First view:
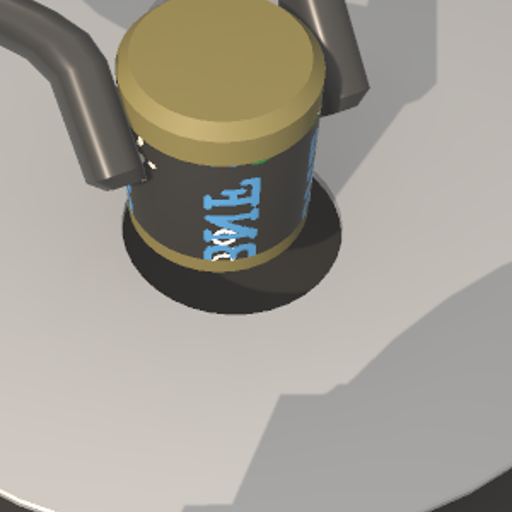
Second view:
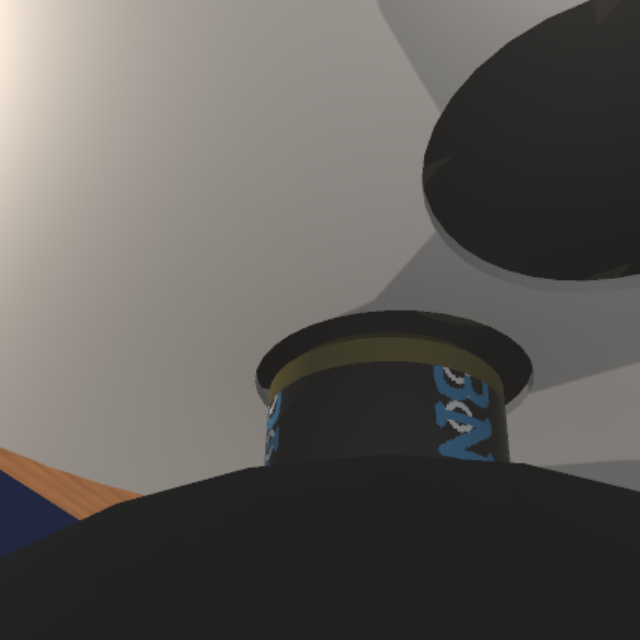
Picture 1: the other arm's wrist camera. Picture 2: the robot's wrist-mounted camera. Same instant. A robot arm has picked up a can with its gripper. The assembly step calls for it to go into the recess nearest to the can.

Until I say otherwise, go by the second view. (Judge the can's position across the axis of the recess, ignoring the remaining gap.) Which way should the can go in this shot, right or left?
It should go right.
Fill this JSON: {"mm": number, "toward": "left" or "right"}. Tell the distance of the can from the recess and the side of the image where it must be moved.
{"mm": 1.2, "toward": "right"}
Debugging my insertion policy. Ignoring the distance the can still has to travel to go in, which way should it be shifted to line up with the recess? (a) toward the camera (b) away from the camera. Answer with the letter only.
b
